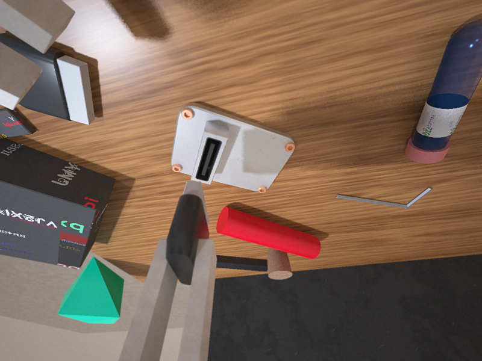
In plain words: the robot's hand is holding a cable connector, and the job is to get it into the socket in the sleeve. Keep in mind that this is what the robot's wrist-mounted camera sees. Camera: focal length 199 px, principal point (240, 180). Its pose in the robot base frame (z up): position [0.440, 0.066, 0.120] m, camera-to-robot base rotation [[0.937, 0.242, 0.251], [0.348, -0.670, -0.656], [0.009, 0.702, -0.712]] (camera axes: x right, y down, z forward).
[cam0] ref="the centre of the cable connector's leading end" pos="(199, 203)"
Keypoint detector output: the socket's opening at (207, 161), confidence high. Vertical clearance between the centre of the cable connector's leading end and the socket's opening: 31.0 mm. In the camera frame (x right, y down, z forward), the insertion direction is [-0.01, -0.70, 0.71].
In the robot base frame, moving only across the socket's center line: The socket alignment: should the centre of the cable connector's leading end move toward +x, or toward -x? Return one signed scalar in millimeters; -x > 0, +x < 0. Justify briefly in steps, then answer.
Move to the right ≈ 0.7 mm, along [0.99, 0.10, 0.00]
Move away from the viewer ≈ -4.8 mm, along [0.10, -0.99, 0.00]
x: 0.7 × 0.99 + -4.8 × 0.1 = 0.2 mm
=> -0.2

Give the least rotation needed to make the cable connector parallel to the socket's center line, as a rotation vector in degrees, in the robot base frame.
[0, 1, 0]

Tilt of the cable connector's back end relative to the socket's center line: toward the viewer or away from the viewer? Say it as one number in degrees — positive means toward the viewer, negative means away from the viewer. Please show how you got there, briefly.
Leading end at (199, 203)
30 mm back along its center line: (188, 255)
If it were straight, that would be at (189, 255)
The difference has a component of 0.0 px toward the viewer
At about 0.98 px/mm, that's 0.0 / 0.98 = 0.0 mm
Its back end leans asin(0.0 / 30) = 0° that way
=> 0

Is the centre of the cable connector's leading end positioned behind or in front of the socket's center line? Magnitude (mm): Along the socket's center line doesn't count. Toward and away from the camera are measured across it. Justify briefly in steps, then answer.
Leading end at (199, 203), socket at (207, 161)
Gap along the axis ≈ 31.0 mm
Pushed straight in, it lands at (205, 166)
Its miss has a component of 5.5 px away from the viewer
Scale that way ≈ 1.15 px/mm
Offset = 5.5 / 1.15 = 4.8 mm
=> behind, 4.8 mm

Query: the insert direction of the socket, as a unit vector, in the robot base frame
[0.00, 0.00, -1.00]

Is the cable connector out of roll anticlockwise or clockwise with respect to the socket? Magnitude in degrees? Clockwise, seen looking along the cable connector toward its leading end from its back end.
anticlockwise, 21 deg

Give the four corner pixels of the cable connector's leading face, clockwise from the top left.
(186, 180), (201, 180), (209, 220), (197, 220)

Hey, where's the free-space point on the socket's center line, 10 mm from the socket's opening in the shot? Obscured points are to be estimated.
(205, 171)

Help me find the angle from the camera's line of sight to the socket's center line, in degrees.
40 deg

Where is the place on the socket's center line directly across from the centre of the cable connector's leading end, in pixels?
(201, 197)

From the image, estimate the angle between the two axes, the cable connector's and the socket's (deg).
1 deg
